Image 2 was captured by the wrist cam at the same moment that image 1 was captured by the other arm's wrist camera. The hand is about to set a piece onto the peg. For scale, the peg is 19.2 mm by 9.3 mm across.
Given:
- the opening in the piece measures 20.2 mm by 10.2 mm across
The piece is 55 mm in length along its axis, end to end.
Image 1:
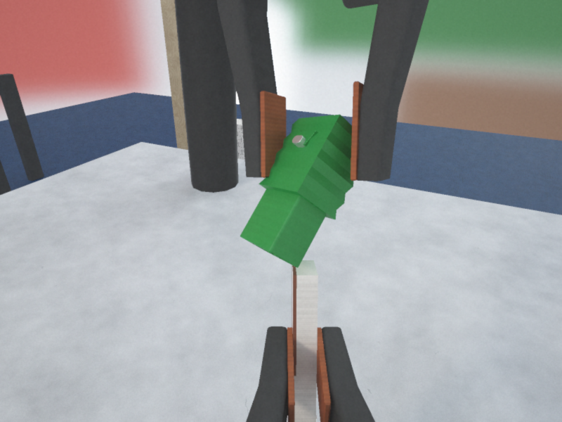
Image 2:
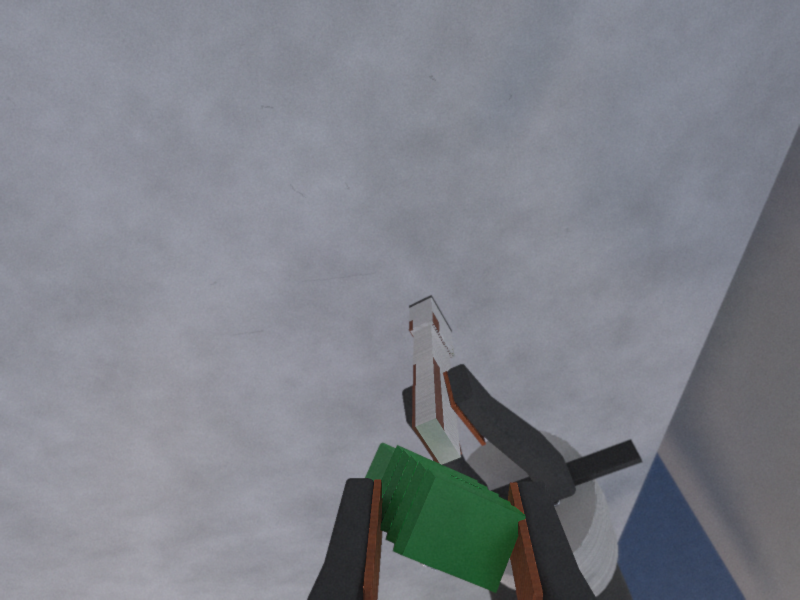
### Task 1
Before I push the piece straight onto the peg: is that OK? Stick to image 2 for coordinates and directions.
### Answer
Not yet. Tilt the piece's tail end 18 deg left and 29 deg farther from the camera, pivoting on its leading end. Twist it 32 deg clockwise, as seen from its tail end. Shift the piece 12 mm right and 9 mm closer to the camera. Then slide it straight on.
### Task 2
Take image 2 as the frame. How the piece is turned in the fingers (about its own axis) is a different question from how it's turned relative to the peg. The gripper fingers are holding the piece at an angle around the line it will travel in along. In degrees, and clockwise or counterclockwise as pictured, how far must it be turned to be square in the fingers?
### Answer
25 degrees, counterclockwise
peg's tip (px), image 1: (304, 267)
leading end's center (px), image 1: (267, 251)
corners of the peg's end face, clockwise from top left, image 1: (291, 260), (313, 260), (318, 275), (293, 275)
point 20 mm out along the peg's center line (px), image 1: (304, 217)
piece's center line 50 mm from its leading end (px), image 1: (327, 142)
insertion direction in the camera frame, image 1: [0.01, 0.99, 0.16]
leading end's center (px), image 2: (403, 476)
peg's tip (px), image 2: (436, 442)
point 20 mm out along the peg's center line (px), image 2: (438, 485)
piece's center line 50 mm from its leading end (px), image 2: (457, 527)
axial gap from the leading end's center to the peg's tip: 7 mm
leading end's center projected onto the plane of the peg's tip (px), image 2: (403, 461)
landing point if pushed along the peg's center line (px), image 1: (267, 269)
